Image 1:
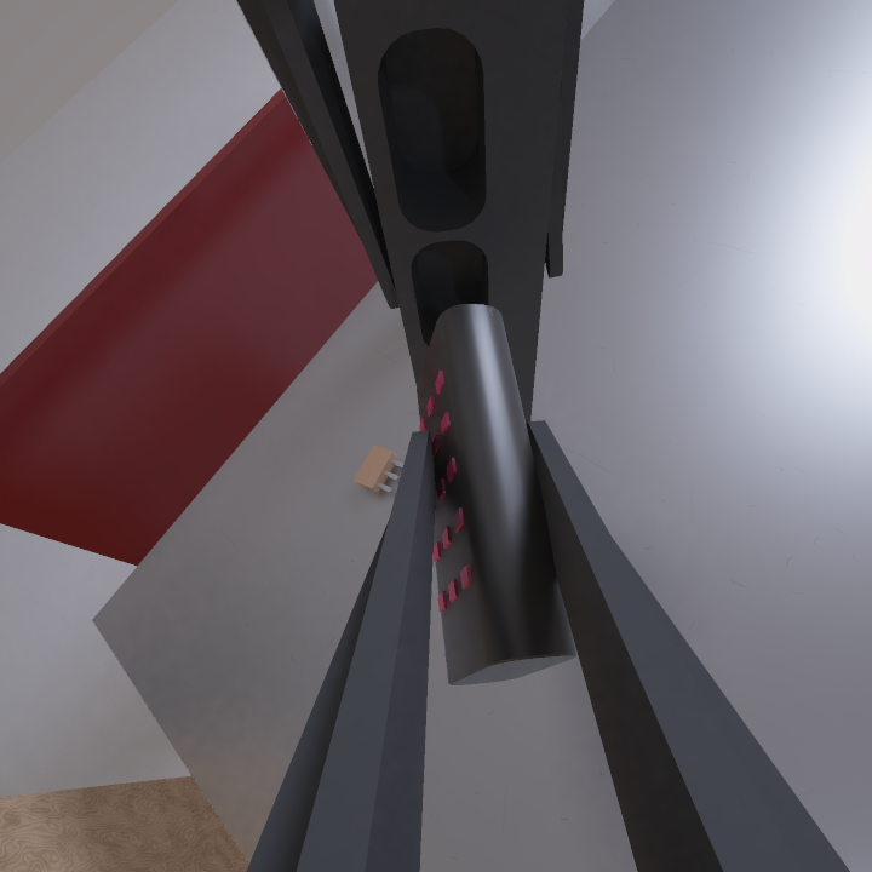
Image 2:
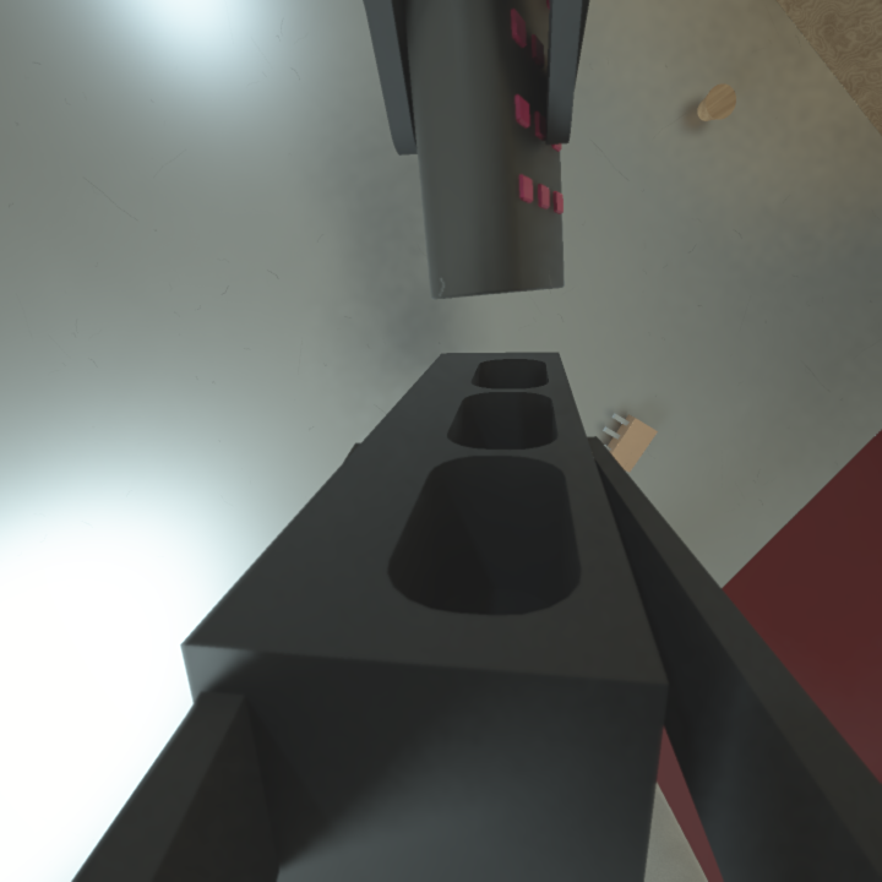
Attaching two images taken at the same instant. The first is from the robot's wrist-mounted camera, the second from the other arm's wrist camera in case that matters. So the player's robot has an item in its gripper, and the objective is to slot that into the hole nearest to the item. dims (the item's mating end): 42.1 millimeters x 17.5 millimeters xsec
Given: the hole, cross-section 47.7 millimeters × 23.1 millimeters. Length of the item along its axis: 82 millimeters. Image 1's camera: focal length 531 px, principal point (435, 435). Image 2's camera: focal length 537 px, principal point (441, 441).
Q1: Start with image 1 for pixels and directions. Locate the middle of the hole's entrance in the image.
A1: (452, 303)

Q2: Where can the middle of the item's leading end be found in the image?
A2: (456, 356)

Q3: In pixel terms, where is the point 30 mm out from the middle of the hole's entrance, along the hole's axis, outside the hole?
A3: (458, 376)

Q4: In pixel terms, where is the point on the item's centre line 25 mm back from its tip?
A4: (468, 432)

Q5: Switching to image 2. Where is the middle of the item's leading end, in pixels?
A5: (503, 293)

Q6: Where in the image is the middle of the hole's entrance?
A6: (504, 415)

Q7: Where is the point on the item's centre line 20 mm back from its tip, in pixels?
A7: (497, 187)

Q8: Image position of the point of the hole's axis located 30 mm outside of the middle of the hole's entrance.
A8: (504, 282)

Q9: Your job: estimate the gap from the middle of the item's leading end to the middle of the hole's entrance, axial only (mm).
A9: 28.1

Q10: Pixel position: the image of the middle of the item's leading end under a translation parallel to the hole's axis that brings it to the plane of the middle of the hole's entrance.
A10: (503, 423)

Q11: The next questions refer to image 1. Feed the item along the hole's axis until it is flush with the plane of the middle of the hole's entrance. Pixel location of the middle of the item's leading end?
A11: (450, 287)

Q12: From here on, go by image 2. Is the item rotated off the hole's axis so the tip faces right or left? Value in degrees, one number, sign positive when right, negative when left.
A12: 4

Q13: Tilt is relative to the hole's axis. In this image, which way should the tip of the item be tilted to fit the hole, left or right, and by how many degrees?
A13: Left, 4 degrees

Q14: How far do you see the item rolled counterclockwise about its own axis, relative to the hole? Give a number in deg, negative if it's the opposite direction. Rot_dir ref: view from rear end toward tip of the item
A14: -18

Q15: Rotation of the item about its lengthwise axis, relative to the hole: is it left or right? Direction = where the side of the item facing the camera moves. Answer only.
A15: Left

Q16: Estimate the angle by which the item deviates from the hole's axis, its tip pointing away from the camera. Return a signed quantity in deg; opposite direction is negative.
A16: -4

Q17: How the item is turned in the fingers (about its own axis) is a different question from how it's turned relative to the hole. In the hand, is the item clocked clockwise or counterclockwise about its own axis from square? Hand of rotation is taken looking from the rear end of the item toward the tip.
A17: Clockwise

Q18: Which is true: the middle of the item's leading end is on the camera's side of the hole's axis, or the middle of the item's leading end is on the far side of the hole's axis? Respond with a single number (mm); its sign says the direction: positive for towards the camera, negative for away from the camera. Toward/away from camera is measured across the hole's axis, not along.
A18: 6.7

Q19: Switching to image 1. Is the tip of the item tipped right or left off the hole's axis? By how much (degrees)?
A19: 4 deg left

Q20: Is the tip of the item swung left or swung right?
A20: It's swung left.

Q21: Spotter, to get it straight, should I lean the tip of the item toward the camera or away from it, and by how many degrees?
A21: Away from the camera, 3°

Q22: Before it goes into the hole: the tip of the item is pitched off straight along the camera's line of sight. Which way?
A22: Toward the lens
